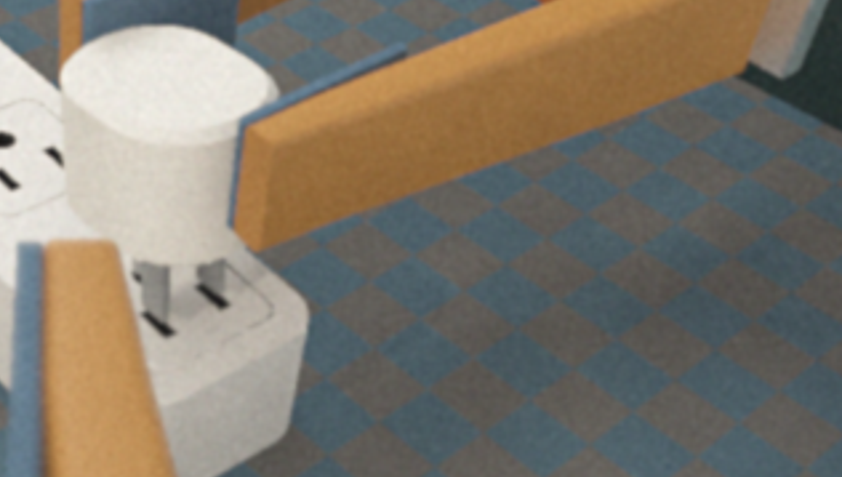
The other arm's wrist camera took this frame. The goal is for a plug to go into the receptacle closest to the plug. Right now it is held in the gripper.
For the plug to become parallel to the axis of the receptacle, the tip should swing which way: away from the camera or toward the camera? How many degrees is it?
4.4 degrees away
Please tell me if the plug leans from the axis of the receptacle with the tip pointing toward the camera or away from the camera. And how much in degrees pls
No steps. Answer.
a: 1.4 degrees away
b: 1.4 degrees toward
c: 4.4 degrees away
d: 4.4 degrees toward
d
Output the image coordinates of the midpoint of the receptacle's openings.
[167, 292]
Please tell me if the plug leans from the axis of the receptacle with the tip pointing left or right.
right
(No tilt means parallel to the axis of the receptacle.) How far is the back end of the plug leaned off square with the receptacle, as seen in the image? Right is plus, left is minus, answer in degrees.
-3.7°
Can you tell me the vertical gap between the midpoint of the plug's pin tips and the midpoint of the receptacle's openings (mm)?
2.4
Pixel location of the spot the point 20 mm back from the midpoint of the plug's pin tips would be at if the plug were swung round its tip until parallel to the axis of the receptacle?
[173, 201]
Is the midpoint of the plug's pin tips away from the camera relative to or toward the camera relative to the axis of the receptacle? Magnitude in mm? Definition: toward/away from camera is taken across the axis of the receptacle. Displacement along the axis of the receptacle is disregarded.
0.6 mm toward
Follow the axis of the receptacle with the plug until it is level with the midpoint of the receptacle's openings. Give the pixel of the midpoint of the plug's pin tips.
[163, 294]
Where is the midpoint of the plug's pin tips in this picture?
[164, 285]
